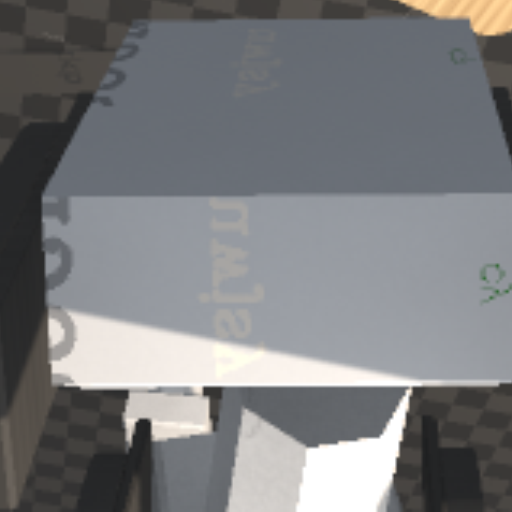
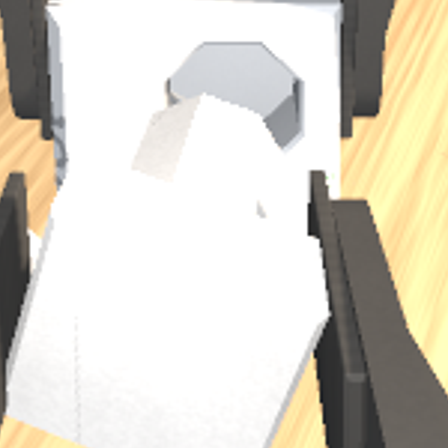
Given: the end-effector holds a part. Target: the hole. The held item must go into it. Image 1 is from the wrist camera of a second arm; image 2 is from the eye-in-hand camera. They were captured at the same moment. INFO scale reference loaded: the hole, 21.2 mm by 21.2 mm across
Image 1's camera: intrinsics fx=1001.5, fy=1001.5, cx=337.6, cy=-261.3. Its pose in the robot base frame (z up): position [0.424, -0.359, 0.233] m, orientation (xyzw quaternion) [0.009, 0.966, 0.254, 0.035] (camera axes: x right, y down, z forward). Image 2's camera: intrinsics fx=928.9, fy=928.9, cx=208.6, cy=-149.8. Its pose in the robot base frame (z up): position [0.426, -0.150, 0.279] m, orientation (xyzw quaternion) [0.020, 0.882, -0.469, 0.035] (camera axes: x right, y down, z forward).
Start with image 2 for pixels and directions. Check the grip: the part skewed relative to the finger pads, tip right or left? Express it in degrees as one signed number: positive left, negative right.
-10.1

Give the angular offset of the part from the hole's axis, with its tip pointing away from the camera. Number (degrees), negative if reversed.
-6.6

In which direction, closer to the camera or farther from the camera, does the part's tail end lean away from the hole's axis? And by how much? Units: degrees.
farther, 6.6°

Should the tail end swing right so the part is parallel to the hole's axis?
yes

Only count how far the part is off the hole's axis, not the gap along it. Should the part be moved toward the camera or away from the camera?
toward the camera

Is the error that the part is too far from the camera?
Yes

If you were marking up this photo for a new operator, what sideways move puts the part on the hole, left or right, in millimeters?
Right, 3 mm

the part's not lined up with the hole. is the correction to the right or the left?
to the right
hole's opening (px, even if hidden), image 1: (345, 292)
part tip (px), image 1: (320, 364)
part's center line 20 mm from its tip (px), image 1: (296, 496)
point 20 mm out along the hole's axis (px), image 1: (348, 449)
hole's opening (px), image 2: (232, 110)
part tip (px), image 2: (210, 159)
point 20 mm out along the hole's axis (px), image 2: (232, 180)
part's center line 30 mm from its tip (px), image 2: (163, 320)
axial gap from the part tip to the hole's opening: 11 mm
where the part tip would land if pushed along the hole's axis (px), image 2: (212, 123)
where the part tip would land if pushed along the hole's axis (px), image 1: (318, 279)
